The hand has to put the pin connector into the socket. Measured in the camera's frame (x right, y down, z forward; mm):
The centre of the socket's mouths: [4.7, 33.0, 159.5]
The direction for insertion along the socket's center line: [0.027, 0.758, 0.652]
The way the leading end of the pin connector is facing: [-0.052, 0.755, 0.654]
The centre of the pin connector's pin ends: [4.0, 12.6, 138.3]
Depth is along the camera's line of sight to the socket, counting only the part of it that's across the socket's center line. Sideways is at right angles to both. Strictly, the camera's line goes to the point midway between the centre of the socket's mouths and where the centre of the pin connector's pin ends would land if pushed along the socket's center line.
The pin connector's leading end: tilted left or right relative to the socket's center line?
left
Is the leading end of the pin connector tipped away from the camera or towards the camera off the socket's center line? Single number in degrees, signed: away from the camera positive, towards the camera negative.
0
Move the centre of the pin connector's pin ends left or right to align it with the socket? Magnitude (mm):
left, 0.1 mm
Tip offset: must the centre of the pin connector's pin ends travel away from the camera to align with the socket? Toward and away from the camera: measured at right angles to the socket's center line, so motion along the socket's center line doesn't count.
yes
